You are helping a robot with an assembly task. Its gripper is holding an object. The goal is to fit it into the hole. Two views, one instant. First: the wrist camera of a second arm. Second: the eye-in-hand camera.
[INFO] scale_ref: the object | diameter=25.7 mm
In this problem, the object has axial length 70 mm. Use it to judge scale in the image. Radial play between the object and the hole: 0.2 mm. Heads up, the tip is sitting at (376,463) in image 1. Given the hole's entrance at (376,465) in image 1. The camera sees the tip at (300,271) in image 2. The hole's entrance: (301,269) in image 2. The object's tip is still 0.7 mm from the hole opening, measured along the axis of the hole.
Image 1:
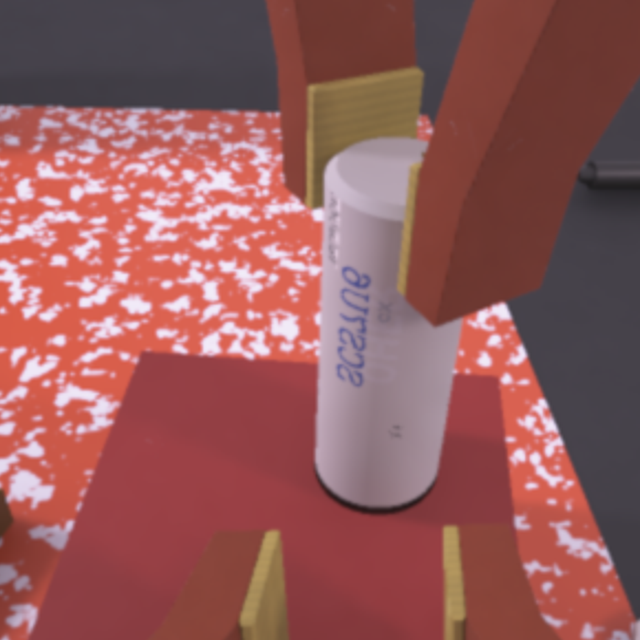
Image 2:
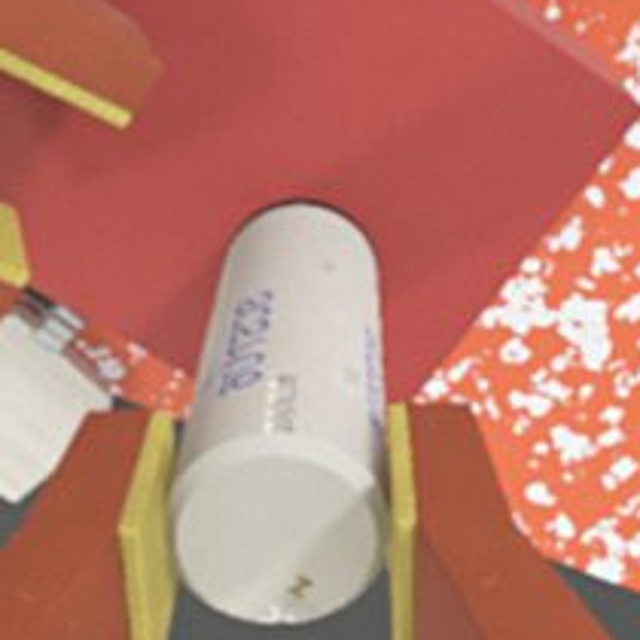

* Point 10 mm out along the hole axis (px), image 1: (379,433)
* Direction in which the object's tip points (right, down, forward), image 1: [-0.12, 0.77, 0.63]
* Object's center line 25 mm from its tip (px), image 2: (294,343)
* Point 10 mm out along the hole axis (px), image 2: (298,296)
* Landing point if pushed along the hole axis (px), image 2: (301,269)
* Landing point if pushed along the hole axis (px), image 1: (376,465)
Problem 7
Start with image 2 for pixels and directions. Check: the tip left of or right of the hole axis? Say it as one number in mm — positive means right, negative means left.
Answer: 0.0
